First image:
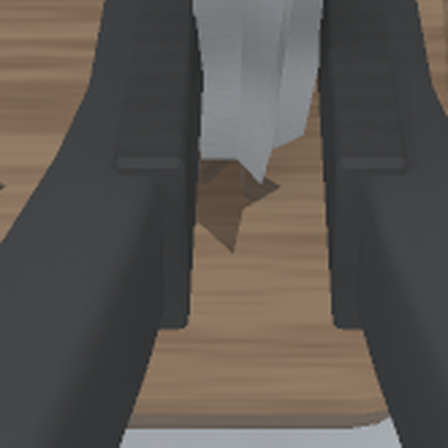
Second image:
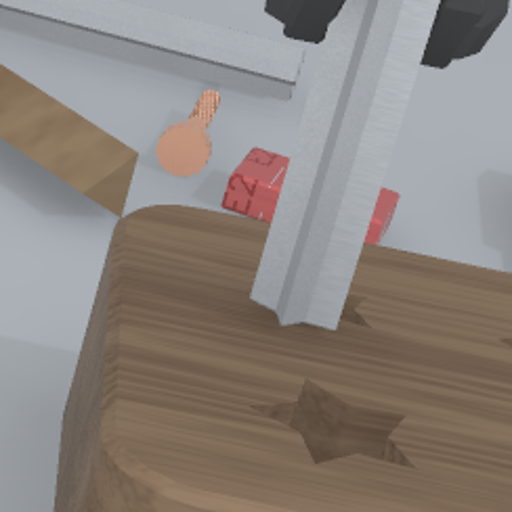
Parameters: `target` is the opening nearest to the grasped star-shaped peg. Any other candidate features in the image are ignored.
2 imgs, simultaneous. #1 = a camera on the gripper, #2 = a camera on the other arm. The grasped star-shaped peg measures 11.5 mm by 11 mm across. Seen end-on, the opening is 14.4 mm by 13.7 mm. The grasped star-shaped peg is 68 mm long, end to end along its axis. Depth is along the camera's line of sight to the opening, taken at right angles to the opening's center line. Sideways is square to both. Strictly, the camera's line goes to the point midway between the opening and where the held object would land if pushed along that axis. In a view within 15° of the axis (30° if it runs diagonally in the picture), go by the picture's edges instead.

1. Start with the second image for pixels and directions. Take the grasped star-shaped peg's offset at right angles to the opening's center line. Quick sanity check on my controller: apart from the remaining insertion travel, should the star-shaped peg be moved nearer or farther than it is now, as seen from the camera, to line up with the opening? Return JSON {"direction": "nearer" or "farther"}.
{"direction": "farther"}
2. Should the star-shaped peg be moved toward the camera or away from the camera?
away from the camera
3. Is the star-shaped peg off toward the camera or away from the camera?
toward the camera
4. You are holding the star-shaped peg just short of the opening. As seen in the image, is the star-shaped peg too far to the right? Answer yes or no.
No
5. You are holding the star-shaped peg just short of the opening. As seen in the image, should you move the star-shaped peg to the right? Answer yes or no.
Yes
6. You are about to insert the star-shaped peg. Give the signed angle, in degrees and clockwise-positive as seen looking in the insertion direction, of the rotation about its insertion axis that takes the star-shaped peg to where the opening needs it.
-4.5°
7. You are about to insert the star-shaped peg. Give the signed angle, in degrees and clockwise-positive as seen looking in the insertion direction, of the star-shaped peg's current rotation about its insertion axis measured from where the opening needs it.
+4.5°
